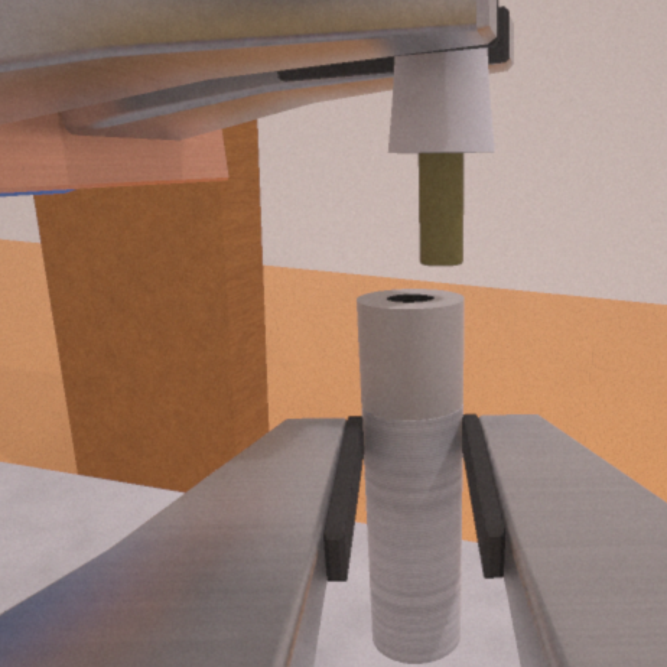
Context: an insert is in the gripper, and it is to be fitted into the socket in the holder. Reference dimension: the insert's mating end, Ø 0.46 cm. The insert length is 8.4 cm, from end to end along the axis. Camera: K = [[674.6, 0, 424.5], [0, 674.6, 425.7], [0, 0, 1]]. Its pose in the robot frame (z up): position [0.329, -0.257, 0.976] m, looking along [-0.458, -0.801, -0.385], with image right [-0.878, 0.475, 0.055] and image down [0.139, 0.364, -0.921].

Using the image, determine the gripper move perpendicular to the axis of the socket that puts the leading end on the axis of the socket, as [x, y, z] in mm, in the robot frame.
[2.7, -2.0, -0.2]
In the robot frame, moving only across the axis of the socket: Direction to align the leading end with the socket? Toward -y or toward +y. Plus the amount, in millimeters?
-y, 2 mm
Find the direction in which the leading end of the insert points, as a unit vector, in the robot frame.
[-0.05, 0.05, -1.00]
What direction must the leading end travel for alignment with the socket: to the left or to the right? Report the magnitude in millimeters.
Left, 3 mm
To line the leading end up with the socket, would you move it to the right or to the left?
Left
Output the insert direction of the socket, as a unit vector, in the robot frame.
[-0.05, 0.05, -1.00]
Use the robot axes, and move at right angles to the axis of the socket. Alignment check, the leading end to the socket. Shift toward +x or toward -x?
+x
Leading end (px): [441, 263]
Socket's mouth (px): [410, 298]
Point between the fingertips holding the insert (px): [503, 25]
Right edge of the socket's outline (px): [434, 297]
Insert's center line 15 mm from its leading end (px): [441, 104]
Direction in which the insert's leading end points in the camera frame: [0.01, 0.93, 0.36]
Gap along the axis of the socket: 4 mm
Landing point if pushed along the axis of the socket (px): [441, 298]
